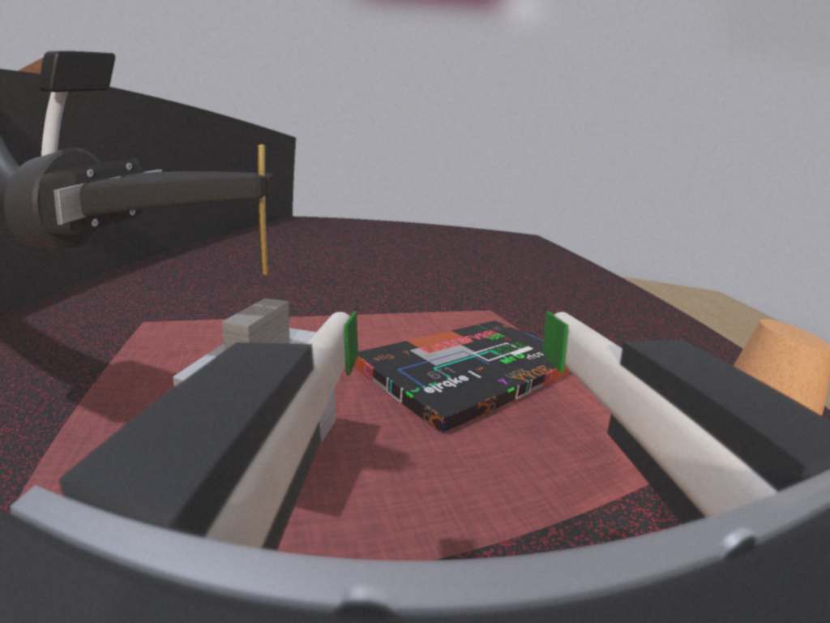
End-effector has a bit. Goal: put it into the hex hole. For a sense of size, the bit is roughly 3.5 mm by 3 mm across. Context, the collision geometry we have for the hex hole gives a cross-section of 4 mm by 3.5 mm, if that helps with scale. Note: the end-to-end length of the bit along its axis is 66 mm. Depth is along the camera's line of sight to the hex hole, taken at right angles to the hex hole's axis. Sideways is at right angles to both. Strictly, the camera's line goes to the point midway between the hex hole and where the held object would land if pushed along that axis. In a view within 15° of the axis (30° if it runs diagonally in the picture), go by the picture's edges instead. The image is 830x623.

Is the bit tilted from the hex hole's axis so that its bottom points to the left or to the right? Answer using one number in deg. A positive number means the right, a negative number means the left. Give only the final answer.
3
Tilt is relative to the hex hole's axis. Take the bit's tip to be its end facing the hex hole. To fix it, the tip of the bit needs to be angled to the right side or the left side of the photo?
It needs to be angled to the left side.
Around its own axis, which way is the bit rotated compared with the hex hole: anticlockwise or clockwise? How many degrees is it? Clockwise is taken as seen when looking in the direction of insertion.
Hard to tell from this view: probably between 57° clockwise and 13° anticlockwise. A closer look or another angle would help.
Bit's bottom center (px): [264, 274]
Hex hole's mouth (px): [266, 305]
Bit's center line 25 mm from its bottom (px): [262, 226]
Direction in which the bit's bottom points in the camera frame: [-0.06, 0.92, 0.40]
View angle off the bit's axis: 73°
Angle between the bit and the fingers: 90°
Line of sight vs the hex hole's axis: 72°
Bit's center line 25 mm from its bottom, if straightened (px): [264, 225]
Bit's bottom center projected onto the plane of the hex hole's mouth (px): [266, 305]
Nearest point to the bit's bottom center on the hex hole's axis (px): [265, 274]
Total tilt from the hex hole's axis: 5°
